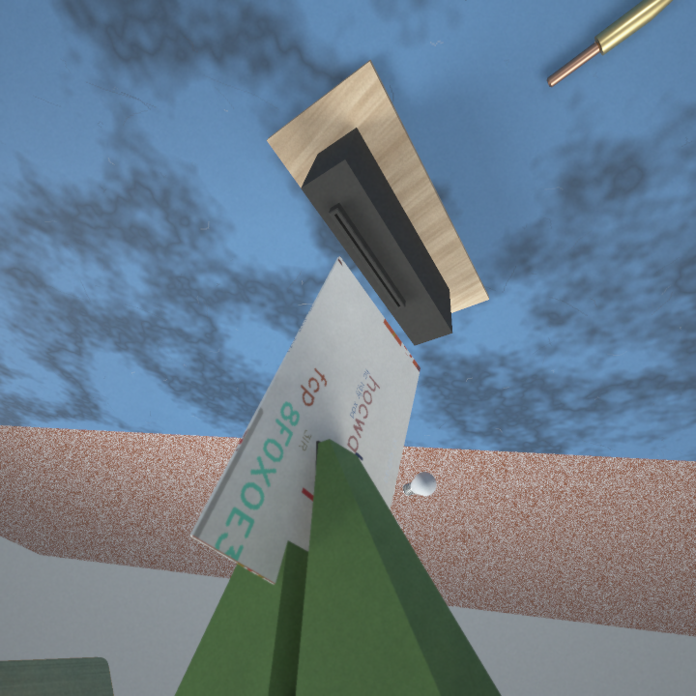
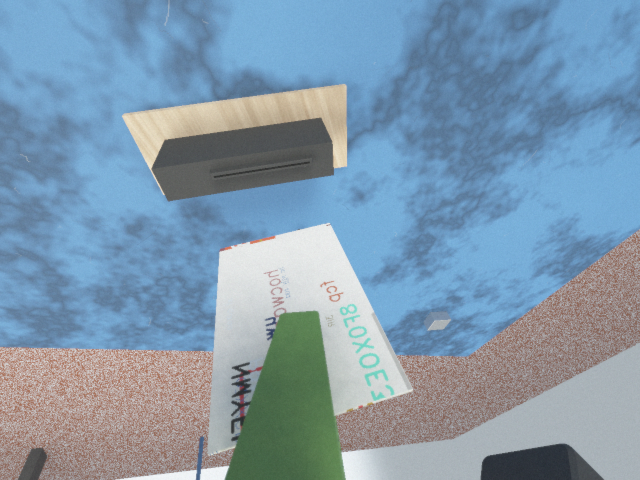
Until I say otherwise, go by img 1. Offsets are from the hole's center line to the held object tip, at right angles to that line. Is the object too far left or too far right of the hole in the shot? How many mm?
Right, 7.8 mm

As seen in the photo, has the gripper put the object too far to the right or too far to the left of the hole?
It has put it too far to the right.

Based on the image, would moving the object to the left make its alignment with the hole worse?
No

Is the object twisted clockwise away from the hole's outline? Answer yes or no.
No

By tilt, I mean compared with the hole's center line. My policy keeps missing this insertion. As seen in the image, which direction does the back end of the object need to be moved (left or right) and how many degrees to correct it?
Right, 8 degrees

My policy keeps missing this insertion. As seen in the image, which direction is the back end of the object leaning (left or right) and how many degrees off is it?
Left, 8 degrees

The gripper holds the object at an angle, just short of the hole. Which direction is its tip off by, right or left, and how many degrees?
Right, 8 degrees

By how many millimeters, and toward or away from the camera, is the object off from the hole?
9.2 mm toward the camera.

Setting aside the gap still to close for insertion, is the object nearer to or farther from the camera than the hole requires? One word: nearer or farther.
nearer
